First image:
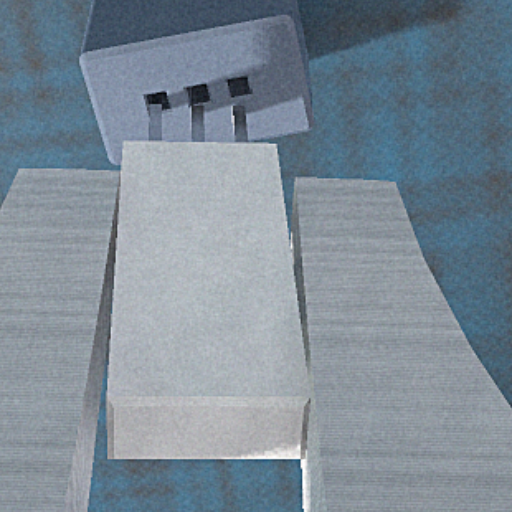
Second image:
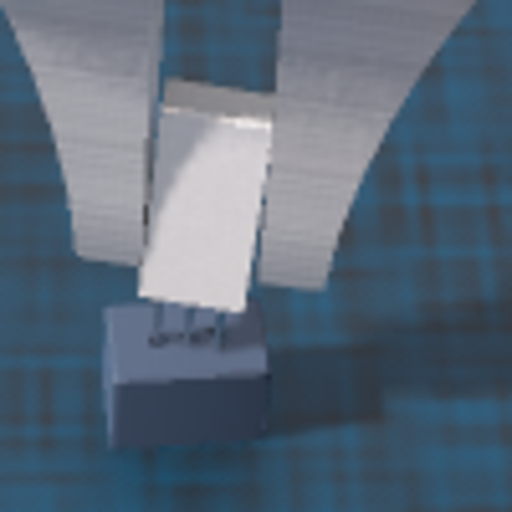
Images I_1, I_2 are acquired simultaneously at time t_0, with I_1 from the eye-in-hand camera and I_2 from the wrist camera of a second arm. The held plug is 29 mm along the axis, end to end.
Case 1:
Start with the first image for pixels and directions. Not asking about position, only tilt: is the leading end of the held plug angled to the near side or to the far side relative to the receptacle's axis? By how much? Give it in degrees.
1 degree to the far side
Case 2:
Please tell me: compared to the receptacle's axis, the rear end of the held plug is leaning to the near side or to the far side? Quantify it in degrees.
1 degree to the near side
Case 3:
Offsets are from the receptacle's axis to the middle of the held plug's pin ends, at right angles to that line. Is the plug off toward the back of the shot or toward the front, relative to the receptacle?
Toward the back
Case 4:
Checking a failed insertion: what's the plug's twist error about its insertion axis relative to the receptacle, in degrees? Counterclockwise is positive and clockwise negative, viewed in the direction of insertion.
-14°
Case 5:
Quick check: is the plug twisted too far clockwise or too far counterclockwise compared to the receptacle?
clockwise
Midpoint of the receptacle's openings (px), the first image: (198, 95)
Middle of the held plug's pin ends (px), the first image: (197, 110)
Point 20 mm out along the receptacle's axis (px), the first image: (188, 291)
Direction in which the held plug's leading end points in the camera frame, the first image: [-0.05, -0.51, 0.86]
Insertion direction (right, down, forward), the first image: [-0.01, -0.53, 0.85]
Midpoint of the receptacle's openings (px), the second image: (188, 337)
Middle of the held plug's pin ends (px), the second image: (186, 343)
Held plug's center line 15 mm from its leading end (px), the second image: (202, 225)
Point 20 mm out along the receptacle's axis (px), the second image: (199, 179)
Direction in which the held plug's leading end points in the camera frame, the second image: [-0.11, 0.61, 0.79]
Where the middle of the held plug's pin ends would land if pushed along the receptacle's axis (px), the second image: (185, 345)
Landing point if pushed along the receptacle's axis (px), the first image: (197, 108)
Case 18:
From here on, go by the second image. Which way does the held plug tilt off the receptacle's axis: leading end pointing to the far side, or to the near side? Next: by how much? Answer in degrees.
1 degree to the near side
